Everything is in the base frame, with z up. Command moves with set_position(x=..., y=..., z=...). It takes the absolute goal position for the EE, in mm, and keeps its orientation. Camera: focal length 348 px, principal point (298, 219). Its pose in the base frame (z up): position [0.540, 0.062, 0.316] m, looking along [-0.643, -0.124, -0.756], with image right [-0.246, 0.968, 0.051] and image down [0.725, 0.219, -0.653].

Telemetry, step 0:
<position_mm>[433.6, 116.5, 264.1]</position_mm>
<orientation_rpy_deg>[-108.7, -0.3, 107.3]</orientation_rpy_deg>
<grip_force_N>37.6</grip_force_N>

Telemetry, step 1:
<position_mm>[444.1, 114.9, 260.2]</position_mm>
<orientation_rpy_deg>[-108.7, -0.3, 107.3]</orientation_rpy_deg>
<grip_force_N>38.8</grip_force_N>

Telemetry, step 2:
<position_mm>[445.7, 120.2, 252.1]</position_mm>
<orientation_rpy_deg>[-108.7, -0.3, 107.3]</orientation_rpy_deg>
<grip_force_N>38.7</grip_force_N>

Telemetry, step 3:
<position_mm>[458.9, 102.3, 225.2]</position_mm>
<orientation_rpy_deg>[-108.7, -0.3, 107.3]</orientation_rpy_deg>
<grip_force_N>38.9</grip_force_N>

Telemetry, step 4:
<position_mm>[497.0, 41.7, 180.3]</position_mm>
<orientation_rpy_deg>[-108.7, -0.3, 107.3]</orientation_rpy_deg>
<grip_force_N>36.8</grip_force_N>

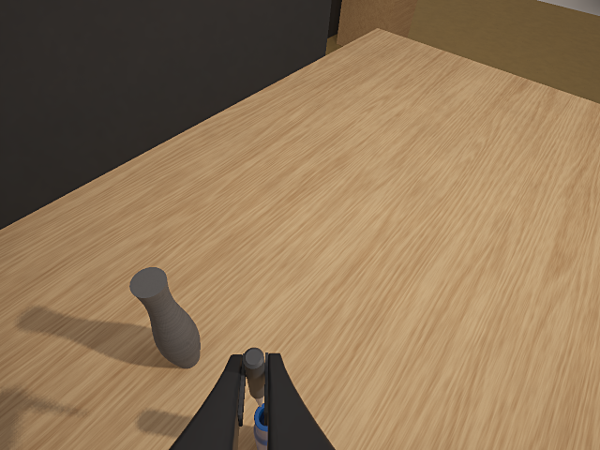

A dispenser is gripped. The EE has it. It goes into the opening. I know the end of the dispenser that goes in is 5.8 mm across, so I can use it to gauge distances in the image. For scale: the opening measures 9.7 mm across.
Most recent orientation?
[-108.7, -0.3, 107.3]
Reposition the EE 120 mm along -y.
set_position(x=497.0, y=-78.3, z=180.3)
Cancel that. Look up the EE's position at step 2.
[445.7, 120.2, 252.1]
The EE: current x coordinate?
497.0 mm
